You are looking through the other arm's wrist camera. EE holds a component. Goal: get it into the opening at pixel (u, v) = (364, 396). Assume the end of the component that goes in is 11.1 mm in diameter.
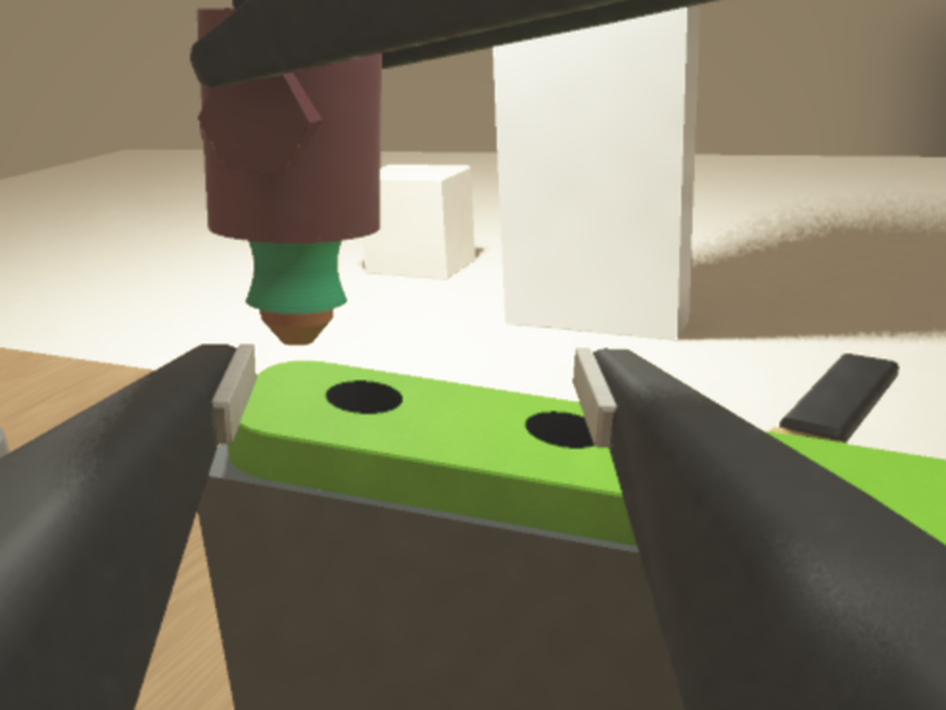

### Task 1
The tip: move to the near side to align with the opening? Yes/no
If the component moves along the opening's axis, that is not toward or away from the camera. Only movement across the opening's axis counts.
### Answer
No
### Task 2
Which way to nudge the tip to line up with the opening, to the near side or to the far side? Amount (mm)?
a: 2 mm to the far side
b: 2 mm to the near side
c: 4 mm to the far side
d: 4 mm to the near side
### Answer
c
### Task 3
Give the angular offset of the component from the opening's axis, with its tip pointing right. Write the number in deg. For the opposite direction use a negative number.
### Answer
3
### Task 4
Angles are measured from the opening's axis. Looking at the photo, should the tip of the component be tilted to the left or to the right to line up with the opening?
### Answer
To the left.
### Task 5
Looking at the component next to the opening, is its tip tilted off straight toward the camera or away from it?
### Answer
Its tip is tilted off toward the camera.
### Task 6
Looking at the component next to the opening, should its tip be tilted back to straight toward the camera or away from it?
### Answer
Its tip should be tilted back away from the camera.
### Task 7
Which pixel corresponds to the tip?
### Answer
(297, 341)
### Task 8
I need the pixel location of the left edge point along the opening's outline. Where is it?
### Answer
(325, 394)
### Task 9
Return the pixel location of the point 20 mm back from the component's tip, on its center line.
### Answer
(294, 209)
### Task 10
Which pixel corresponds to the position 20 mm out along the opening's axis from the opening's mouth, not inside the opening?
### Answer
(371, 278)
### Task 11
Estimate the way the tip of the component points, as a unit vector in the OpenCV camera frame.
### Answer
[-0.02, 0.95, 0.32]
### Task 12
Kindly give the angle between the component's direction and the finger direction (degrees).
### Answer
68
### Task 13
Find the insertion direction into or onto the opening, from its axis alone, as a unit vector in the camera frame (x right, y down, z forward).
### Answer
[-0.08, 0.91, 0.40]
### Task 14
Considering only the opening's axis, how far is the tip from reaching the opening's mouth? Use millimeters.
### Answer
11 mm
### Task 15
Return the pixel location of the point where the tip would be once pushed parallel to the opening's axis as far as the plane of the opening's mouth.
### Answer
(295, 404)
